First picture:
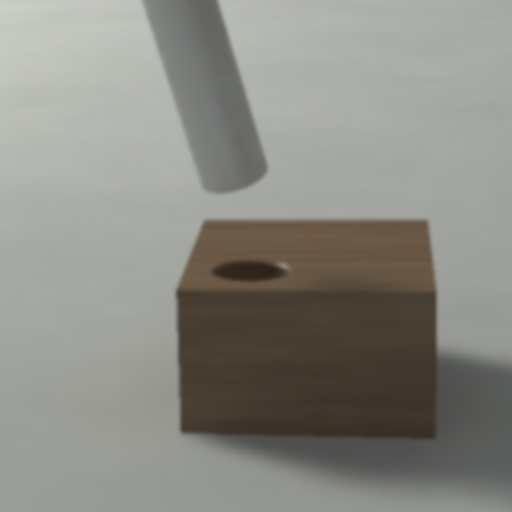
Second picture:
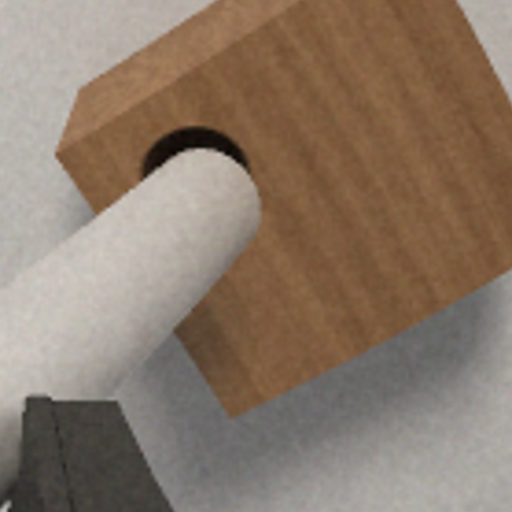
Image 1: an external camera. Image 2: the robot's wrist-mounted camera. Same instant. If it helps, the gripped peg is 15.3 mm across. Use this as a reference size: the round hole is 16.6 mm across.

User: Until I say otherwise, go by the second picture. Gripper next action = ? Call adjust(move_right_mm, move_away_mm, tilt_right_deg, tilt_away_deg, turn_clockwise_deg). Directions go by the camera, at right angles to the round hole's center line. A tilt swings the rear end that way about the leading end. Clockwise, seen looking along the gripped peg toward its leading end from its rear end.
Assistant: adjust(-1.6, 5.3, 20, 3, 0)
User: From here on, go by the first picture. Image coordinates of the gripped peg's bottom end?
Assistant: (234, 175)
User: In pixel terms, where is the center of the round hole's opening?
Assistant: (251, 270)
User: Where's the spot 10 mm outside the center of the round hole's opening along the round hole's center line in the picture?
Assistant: (250, 226)
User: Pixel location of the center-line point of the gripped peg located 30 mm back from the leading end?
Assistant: (197, 55)
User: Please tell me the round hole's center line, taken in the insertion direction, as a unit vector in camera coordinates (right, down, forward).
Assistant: [0.05, 0.97, 0.23]
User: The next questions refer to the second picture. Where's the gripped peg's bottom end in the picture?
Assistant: (205, 205)
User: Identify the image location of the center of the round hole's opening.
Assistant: (195, 182)
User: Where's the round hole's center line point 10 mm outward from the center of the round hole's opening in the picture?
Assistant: (193, 209)
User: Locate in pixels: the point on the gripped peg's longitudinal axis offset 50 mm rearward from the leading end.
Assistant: (13, 380)
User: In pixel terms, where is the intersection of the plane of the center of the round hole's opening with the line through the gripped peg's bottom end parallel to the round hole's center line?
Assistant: (206, 149)
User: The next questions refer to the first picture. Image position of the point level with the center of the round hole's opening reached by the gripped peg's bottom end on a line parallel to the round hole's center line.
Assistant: (236, 265)
